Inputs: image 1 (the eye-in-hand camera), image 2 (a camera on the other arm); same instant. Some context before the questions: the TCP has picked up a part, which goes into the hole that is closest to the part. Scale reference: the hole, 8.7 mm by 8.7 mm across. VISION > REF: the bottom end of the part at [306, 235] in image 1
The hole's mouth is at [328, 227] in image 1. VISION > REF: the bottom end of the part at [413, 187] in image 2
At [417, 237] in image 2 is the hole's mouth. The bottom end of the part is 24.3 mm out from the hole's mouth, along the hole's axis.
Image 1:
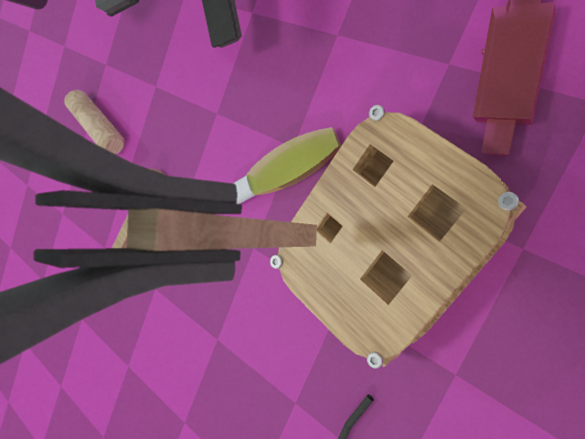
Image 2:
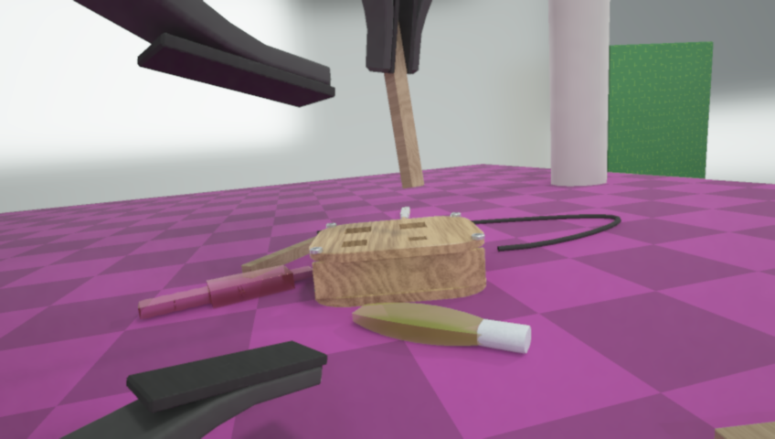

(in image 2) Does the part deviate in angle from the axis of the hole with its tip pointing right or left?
Right
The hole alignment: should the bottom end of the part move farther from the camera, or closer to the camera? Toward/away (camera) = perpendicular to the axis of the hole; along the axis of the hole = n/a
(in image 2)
Closer
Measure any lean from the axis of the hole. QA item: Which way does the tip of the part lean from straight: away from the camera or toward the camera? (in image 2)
The tip leans 5° toward the camera.
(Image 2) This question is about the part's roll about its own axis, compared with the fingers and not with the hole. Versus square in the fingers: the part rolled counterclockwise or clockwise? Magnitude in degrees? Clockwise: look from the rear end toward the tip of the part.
0 degrees
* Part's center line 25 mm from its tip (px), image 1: [274, 234]
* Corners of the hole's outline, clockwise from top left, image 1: [327, 213], [342, 226], [330, 242], [315, 229]
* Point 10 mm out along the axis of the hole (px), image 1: [316, 227]
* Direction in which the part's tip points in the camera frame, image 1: [0.41, 0.03, 0.91]
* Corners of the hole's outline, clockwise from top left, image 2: [407, 236], [425, 235], [427, 239], [409, 240]
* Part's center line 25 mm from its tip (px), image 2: [405, 135]
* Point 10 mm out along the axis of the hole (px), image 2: [416, 217]
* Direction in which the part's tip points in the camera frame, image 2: [0.16, 0.98, 0.09]
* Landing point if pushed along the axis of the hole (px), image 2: [416, 235]
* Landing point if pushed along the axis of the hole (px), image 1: [337, 235]
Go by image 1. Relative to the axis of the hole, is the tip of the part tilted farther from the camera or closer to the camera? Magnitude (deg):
7 degrees farther
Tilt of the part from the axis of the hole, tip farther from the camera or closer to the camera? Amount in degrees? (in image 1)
7 degrees farther
